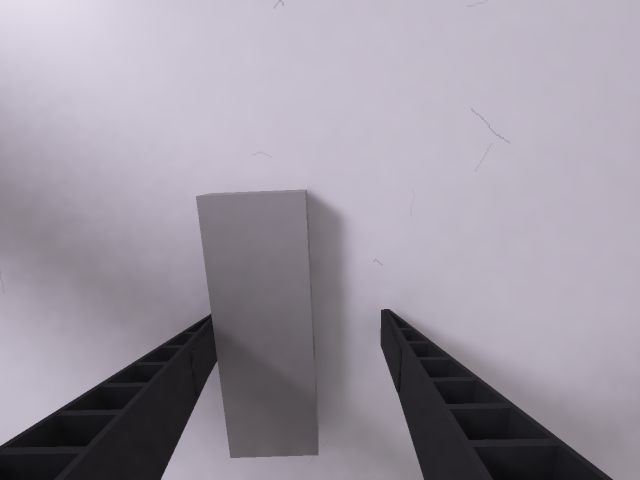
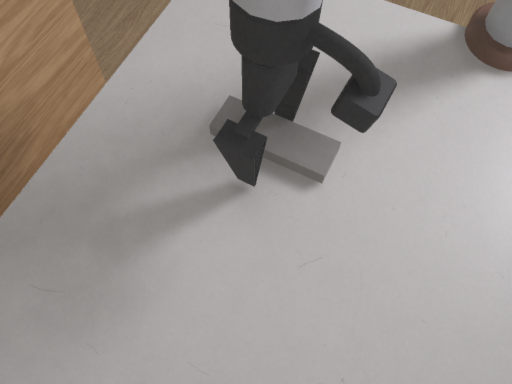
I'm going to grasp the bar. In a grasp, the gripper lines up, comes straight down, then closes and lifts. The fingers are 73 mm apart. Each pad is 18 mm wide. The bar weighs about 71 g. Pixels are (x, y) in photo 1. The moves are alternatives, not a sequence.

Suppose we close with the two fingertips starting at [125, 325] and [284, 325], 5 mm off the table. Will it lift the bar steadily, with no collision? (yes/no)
no

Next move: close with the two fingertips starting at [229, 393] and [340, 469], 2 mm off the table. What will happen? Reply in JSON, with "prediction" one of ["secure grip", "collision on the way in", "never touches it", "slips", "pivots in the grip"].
{"prediction": "collision on the way in"}

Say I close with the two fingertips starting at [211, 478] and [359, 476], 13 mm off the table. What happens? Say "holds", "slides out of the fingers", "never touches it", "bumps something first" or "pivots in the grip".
never touches it

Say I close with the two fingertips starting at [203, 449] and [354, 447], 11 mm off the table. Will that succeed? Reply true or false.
true

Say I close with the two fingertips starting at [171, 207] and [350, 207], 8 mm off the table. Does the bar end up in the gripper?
Yes

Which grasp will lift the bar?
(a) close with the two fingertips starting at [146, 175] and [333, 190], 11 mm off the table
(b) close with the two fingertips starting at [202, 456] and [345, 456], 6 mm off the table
(a)

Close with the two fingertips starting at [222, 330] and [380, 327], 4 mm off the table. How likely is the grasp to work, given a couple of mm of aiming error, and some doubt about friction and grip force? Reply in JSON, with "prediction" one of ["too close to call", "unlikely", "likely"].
{"prediction": "too close to call"}
